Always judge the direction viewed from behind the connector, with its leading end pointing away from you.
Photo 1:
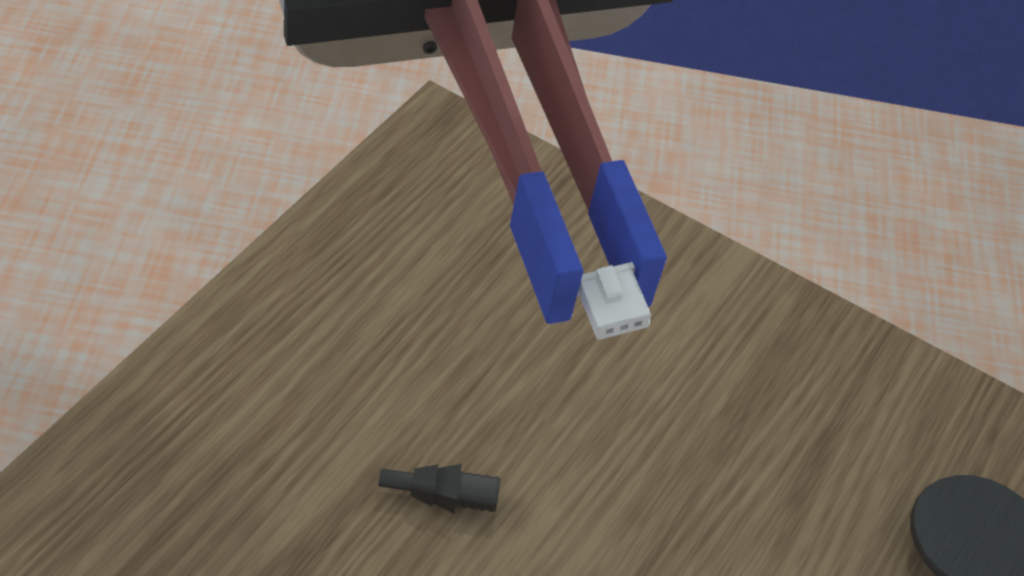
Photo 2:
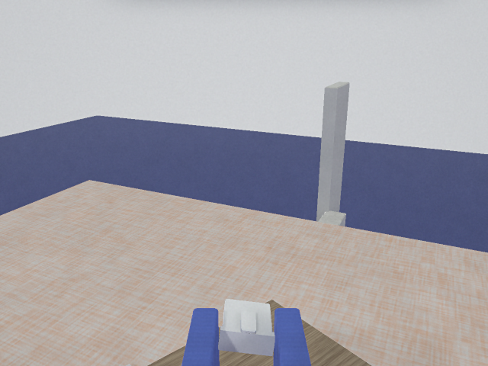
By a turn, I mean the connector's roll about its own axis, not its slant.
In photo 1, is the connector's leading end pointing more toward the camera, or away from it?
Toward
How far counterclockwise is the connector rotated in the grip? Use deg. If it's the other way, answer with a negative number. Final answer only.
-8
